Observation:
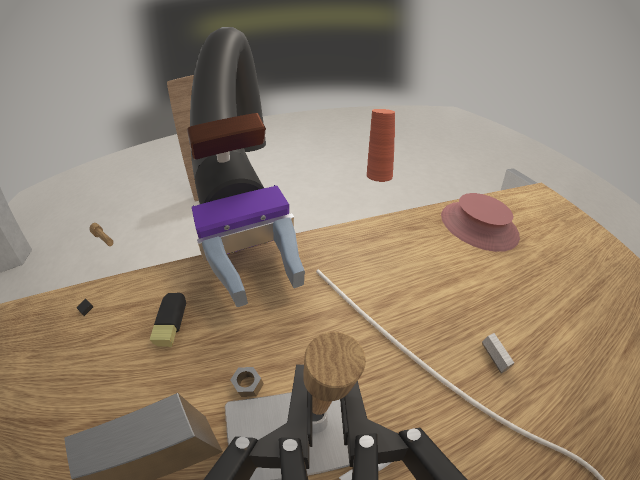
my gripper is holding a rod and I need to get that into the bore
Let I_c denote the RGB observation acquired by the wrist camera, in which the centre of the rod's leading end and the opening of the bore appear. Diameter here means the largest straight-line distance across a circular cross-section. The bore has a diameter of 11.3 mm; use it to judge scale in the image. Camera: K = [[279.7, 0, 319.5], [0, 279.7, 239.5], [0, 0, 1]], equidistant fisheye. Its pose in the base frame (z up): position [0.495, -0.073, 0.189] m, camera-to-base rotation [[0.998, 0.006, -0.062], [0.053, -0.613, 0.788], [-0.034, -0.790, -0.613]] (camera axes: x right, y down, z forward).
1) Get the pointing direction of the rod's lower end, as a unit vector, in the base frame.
[-0.11, 0.13, -0.99]
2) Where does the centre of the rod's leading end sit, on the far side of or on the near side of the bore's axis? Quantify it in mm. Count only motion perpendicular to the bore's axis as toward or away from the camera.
0.8 mm to the far side
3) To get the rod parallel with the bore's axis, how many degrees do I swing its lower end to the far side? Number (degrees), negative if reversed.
-9
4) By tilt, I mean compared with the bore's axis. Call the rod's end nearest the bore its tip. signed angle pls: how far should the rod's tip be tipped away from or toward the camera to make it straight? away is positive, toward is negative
-9°
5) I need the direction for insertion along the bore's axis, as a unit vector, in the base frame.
[0.00, 0.00, -1.00]
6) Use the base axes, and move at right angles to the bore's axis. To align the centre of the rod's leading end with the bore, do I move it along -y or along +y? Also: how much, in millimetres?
1.4 mm -y
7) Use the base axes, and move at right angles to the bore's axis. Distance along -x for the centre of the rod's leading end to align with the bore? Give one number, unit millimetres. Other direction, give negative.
2.7
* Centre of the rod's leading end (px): (318, 405)
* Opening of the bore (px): (314, 412)
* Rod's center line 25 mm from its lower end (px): (322, 396)
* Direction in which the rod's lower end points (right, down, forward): [-0.07, 0.70, 0.72]
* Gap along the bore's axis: 9.5 mm
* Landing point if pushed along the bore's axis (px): (319, 410)
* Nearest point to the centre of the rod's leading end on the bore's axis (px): (313, 407)
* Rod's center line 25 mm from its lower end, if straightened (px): (316, 389)
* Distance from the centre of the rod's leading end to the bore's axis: 3.0 mm
